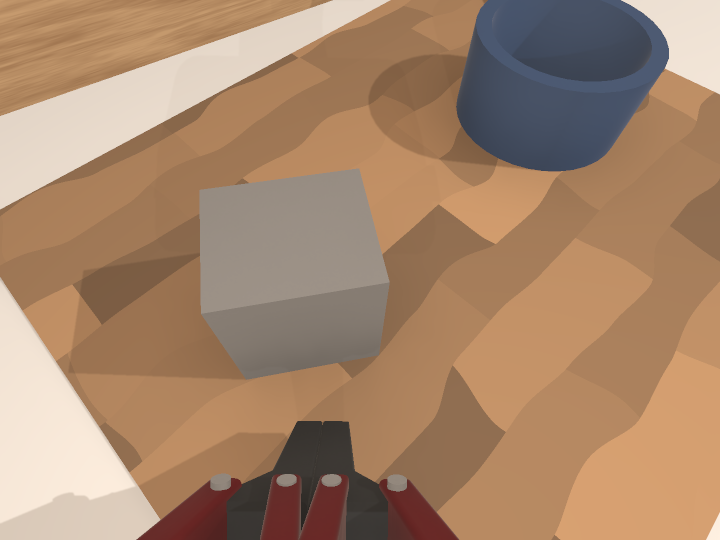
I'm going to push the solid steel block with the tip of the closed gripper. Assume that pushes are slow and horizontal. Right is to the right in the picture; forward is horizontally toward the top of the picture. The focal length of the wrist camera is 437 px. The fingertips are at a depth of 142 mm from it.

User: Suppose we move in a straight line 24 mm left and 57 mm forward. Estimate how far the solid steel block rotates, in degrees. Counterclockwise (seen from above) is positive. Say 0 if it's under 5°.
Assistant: -29

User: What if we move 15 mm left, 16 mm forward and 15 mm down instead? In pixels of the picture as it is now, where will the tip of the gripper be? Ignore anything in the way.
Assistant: (287, 411)

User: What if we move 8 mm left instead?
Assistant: (299, 449)
